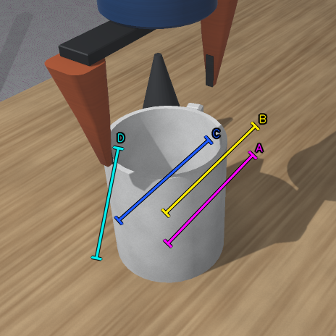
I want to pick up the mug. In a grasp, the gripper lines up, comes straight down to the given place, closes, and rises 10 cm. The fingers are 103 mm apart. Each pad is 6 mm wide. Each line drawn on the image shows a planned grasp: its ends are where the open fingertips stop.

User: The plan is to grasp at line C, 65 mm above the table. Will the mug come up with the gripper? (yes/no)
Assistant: yes
